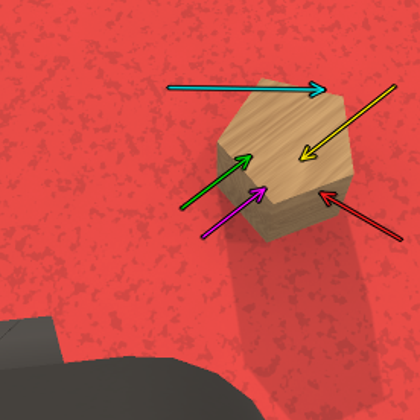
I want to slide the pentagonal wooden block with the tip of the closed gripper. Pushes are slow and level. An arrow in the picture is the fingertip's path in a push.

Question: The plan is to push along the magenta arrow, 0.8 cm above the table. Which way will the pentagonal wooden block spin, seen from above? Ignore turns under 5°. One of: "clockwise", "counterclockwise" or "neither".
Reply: neither
